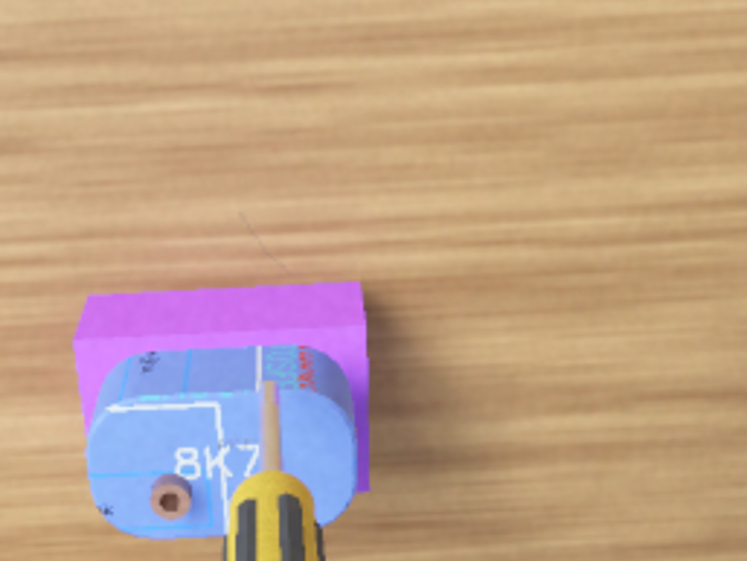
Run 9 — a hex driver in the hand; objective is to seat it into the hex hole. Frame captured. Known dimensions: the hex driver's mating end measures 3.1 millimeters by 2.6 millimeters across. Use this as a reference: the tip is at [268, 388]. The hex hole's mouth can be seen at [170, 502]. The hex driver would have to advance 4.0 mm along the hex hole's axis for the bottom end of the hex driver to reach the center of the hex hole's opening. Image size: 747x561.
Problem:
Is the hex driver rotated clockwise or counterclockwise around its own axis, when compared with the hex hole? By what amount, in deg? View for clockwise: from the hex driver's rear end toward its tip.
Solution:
Hard to tell from this view: somewhere between 30.0 degrees clockwise and 10.0 degrees counterclockwise. I'd look again from closer, or from another side.
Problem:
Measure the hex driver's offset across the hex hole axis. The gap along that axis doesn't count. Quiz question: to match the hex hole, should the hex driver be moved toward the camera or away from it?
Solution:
Away from it
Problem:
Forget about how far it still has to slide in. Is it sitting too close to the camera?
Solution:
Yes
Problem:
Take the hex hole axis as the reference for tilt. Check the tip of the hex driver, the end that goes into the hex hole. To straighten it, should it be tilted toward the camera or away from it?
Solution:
Toward the camera
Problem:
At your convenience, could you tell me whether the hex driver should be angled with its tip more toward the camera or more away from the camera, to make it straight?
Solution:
Toward
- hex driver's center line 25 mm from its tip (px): [270, 451]
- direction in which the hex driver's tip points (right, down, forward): [-0.02, -0.41, 0.91]
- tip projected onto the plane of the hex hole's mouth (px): [269, 377]
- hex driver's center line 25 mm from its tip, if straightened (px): [268, 468]
